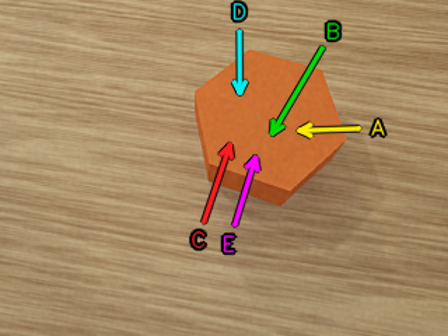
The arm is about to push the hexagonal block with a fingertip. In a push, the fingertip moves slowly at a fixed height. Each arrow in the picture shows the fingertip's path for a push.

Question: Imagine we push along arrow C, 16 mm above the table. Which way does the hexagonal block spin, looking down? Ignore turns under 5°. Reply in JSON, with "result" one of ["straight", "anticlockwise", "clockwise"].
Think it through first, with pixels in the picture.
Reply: The push goes from (203, 221) to (229, 145).
In the picture, it goes mostly up.
The center of mass is at (264, 126).
The push's line passes left of the center of mass.
Pushing up, left of the center of mass, turns it clockwise.
Answer: {"result": "clockwise"}
